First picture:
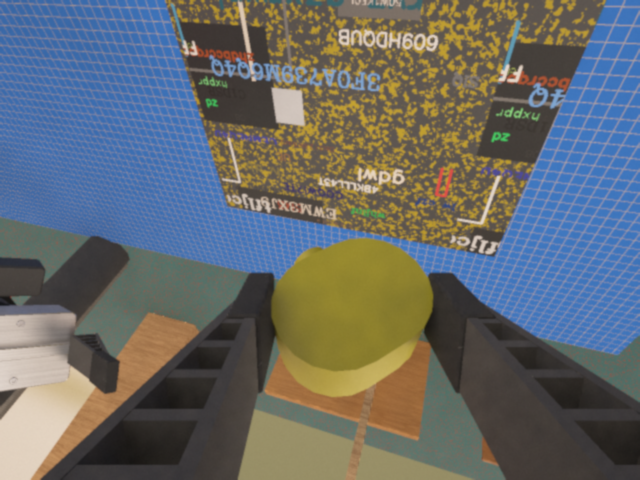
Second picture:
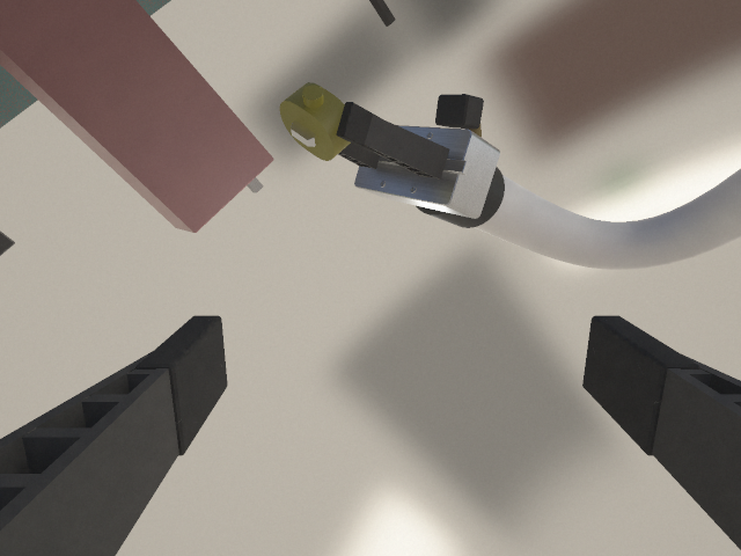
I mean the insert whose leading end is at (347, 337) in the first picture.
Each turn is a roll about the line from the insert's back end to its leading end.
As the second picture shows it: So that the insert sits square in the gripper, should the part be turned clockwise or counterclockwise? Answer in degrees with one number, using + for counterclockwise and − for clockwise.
32

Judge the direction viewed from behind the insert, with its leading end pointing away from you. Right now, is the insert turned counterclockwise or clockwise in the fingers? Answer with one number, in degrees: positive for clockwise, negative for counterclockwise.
-32

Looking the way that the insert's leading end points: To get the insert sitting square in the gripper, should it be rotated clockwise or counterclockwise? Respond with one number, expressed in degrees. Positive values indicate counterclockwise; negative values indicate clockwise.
-32
